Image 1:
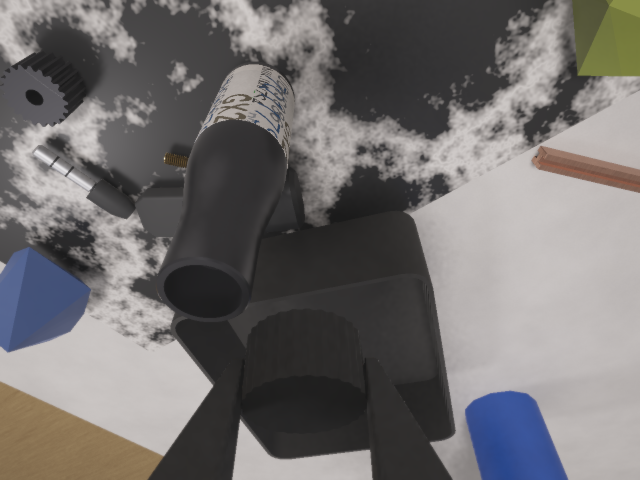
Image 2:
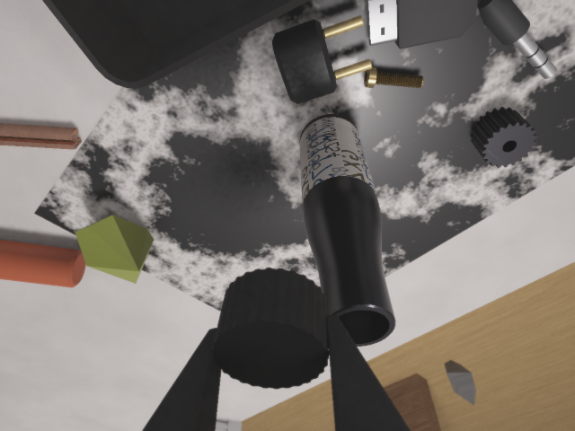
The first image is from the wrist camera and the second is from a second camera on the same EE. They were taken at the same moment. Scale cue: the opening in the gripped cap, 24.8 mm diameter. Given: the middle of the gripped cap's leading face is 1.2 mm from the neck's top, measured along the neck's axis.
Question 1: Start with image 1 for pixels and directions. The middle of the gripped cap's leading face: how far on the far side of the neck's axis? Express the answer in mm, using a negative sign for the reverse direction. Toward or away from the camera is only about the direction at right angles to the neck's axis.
+13.3
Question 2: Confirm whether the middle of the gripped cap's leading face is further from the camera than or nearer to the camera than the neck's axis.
Further
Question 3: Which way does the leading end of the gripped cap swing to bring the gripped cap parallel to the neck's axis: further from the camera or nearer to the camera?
Further
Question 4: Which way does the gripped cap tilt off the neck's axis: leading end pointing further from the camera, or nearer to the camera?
Nearer
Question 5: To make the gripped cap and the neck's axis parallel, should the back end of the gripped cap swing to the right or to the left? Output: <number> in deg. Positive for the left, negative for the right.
+3
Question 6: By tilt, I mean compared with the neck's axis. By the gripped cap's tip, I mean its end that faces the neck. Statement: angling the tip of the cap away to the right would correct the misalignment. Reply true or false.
true
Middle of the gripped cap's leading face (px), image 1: (304, 343)
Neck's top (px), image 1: (203, 293)
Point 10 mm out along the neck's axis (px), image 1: (194, 326)
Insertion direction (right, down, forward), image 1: [0.00, -0.64, 0.77]
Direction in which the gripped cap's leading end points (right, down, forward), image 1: [-0.04, -0.69, 0.72]
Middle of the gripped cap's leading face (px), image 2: (275, 304)
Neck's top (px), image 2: (359, 327)
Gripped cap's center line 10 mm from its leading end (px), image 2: (272, 333)
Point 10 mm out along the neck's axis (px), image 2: (364, 356)
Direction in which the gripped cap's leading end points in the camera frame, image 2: [0.05, -0.60, 0.80]
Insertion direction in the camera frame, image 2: [0.00, -0.64, 0.77]
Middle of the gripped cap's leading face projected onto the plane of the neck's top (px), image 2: (275, 300)
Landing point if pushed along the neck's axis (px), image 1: (304, 339)
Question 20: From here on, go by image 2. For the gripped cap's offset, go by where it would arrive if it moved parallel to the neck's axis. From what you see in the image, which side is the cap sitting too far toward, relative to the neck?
The left
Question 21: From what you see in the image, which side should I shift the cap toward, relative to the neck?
The right
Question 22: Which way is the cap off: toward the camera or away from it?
Toward the camera, 16.2 mm.
